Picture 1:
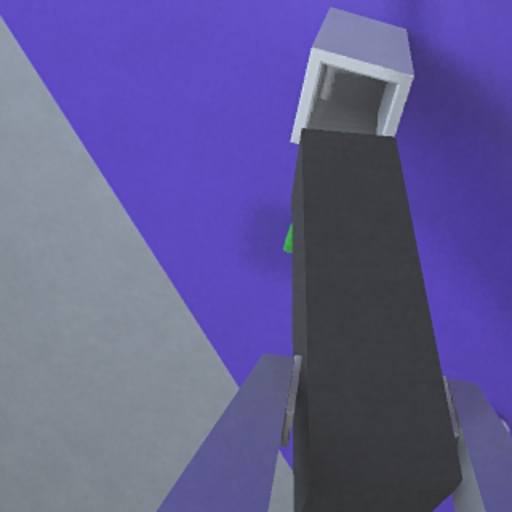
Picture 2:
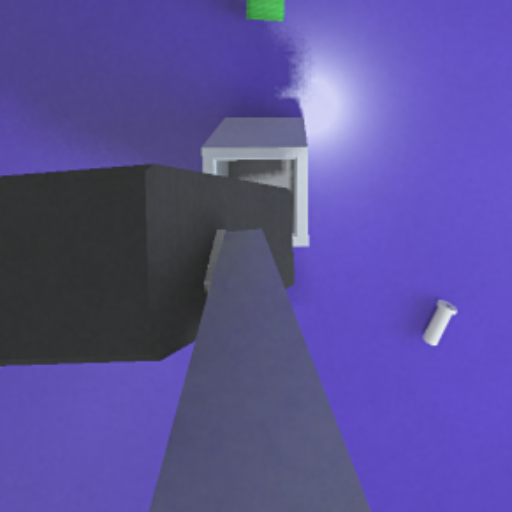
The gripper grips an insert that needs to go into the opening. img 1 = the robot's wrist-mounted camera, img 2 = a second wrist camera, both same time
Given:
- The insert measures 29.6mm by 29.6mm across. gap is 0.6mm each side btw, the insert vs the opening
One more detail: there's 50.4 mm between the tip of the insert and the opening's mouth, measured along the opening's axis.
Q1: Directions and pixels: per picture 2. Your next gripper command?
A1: Tilt the insert's tail end 15.0° right and 13.8° farther from the camera, pivoting on its leading end. Twist it 4.5° clockwise, as seen from its tail end. Then guide it straight in.
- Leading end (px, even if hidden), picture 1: (341, 164)
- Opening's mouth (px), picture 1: (350, 110)
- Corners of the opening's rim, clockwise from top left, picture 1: (322, 64), (397, 85), (376, 153), (305, 134)
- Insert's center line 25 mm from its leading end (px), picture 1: (346, 222)
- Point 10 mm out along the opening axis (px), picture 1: (349, 119)
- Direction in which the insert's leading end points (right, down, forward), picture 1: [-0.12, -0.73, 0.67]
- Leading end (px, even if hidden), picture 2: (247, 238)
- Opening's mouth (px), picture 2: (255, 198)
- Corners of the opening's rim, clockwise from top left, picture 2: (215, 160), (294, 159), (295, 234), (218, 235)
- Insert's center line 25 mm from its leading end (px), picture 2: (222, 242)
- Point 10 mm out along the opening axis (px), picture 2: (254, 204)
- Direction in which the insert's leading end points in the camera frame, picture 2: [0.14, 0.11, 0.98]
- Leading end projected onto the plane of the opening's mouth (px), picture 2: (256, 196)
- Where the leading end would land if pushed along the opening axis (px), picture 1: (349, 111)
